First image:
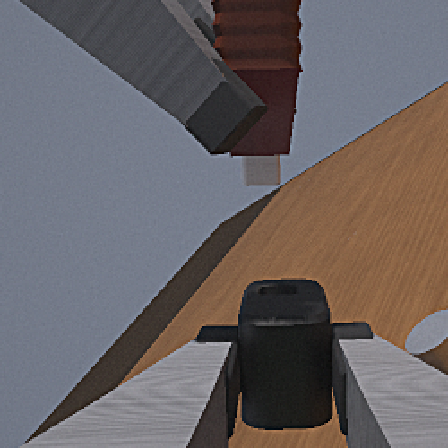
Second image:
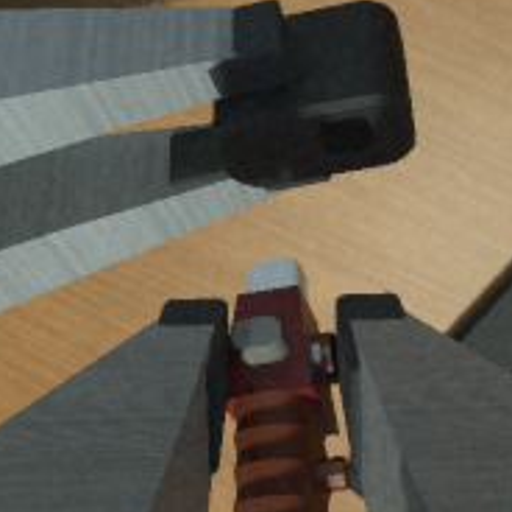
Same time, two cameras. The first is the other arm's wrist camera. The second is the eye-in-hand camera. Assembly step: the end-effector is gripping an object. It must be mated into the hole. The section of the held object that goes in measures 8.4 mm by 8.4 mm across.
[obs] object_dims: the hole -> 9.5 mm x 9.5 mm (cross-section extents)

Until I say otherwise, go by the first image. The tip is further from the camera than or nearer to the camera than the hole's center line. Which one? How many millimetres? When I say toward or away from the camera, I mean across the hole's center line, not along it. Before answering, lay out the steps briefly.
The first image: tip at [261, 184], hole at [278, 289]
The second image: tip at [277, 273], hole at [346, 137]
Let g be the gap along the axis, d the offset away from the first image's camera, and s the offset to the right in the first image
s ≈ -3.3 mm
In the first image it looks 23.1 mm out along the axis: 0.97 g + 0.25 d = 23.1
In the second image it looks -12.8 mm across the axis (right is positive): 0.98 d + 0.18 s = -12.8
Solving: g = 27.0 mm, d = -12.5 mm
=> Nearer, 12.5 mm
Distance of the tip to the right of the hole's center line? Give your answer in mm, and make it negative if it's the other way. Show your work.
Tip at [261, 184], hole at [278, 289]
Gap along the axis ≈ 27.1 mm
Pushed straight in, it lands at [264, 303]
Its miss has a component of 14.0 px to the left
Scale that way ≈ 4.25 px/mm
Offset = 14.0 / 4.25 = 3.3 mm
=> -3.3
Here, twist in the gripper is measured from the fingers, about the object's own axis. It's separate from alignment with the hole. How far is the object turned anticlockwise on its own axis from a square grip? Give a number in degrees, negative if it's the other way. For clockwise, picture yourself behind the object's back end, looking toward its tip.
+14
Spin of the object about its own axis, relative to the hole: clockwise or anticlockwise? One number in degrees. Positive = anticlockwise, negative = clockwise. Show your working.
Across its tip, its midline runs from [243, 184] to [279, 183]
Matched to the hole, that would run from [243, 184] to [279, 183]
So it's rolled about 0°
=> 0
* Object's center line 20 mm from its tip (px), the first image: [258, 91]
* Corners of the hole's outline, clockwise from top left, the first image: [259, 285], [297, 284], [298, 293], [258, 294]
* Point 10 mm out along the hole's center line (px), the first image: [277, 249]
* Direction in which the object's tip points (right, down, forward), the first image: [0.02, 0.99, 0.13]
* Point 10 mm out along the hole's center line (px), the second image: [350, 183]
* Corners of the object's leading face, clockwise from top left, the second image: [246, 264], [295, 256], [307, 281], [260, 289]
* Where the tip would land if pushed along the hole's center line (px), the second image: [274, 140]
